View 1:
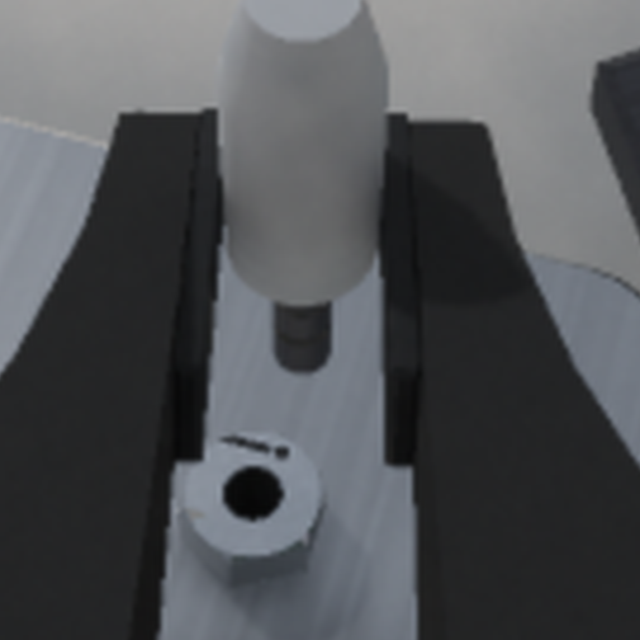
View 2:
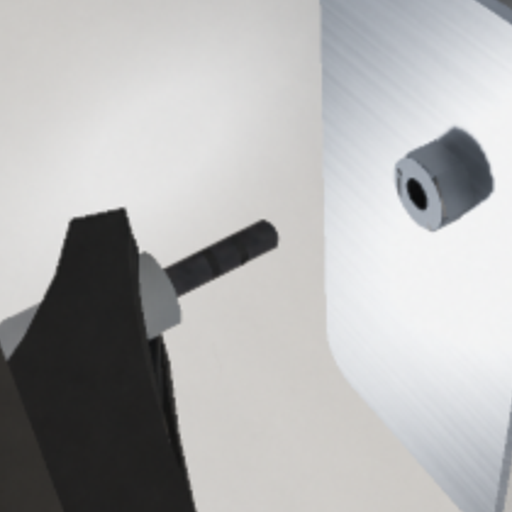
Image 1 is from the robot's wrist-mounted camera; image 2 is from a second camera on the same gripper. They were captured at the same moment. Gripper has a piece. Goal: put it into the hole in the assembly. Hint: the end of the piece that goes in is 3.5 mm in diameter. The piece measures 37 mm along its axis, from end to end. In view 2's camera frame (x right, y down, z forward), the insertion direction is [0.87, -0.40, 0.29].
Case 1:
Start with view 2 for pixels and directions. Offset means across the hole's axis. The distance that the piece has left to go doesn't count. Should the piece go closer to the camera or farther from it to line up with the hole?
Farther

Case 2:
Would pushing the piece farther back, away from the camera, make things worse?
No

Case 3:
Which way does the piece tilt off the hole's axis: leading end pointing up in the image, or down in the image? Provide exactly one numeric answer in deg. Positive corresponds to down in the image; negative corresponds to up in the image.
-2

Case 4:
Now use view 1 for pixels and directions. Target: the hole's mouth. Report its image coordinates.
[253, 493]

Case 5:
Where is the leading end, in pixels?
[302, 352]

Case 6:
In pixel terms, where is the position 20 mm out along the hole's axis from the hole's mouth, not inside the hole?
[252, 348]

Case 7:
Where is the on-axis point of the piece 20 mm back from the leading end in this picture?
[302, 181]

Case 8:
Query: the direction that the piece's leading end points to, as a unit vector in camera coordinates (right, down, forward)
[-0.06, 0.55, 0.83]

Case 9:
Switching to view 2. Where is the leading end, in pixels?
[272, 231]

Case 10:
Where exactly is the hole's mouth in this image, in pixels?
[417, 194]

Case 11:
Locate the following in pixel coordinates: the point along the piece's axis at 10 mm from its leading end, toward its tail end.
[193, 271]

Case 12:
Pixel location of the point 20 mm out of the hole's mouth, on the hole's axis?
[266, 264]

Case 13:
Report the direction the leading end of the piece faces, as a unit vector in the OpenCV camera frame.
[0.85, -0.42, 0.31]

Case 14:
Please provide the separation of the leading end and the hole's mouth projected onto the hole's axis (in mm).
18.1

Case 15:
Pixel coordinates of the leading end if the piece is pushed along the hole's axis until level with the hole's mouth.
[409, 169]

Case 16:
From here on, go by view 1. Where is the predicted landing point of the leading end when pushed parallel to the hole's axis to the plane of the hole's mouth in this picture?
[297, 482]
